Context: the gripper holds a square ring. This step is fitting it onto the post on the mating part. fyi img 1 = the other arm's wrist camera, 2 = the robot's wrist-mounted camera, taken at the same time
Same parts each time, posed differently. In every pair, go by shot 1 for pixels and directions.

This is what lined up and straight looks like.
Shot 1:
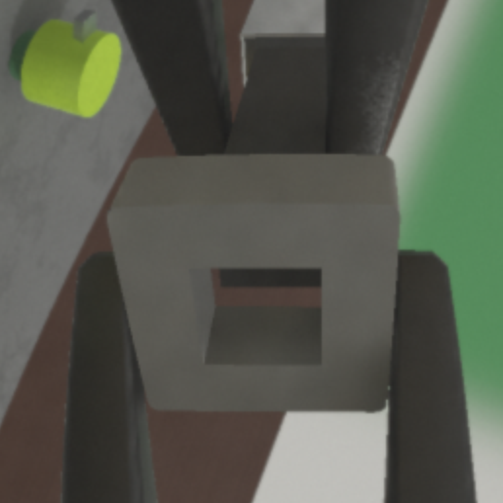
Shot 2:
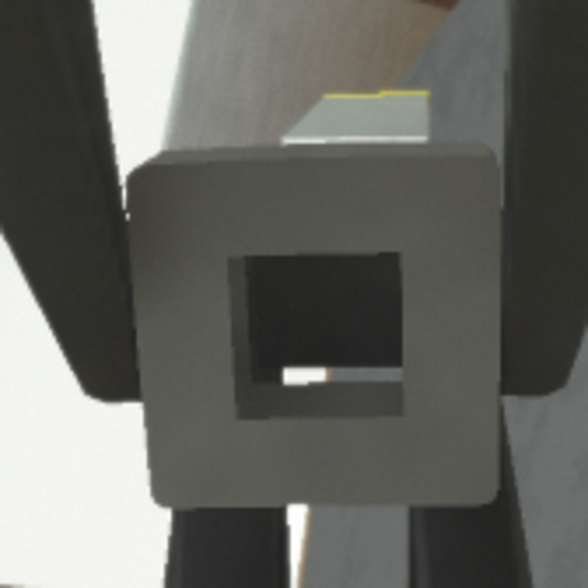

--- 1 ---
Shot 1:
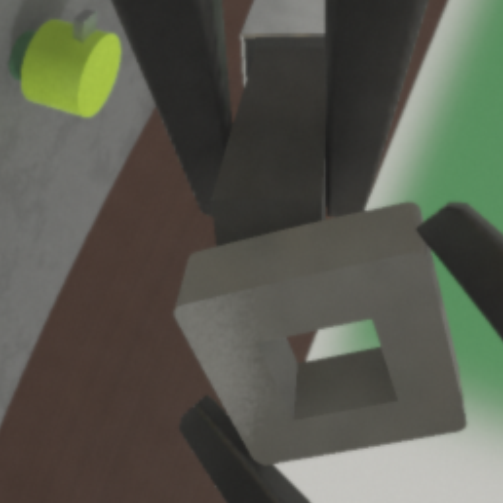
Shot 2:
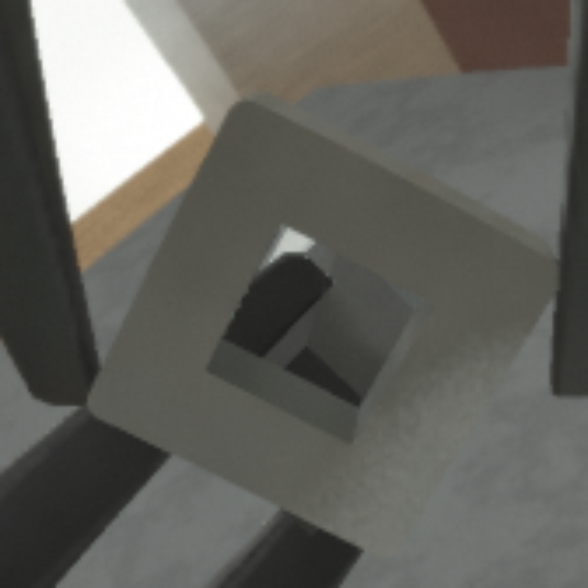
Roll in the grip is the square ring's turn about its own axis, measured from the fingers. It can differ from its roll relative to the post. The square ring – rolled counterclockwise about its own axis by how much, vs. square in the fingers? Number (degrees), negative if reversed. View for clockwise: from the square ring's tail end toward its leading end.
-30
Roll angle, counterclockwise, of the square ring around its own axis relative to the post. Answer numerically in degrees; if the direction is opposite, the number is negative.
16
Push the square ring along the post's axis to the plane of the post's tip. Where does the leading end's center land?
[331, 311]

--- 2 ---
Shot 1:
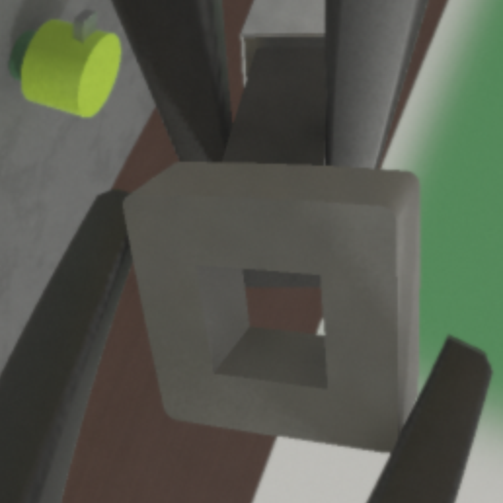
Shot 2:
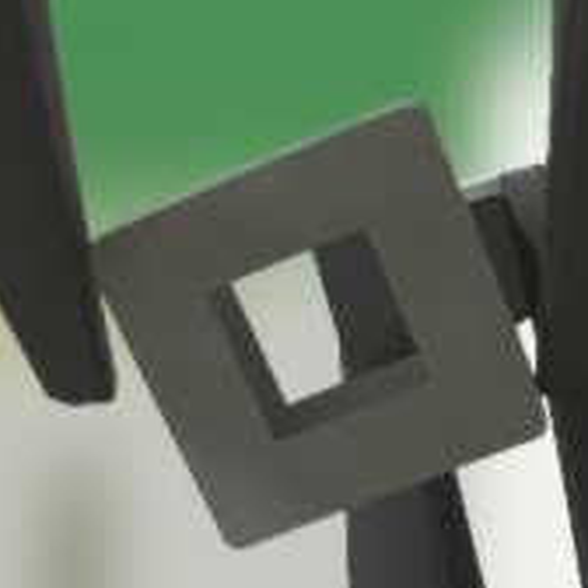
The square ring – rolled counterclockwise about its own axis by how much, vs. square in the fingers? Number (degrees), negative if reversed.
21
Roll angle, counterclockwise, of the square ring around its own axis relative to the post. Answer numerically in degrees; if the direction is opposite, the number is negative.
5
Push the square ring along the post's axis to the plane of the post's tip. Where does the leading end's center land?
[299, 251]
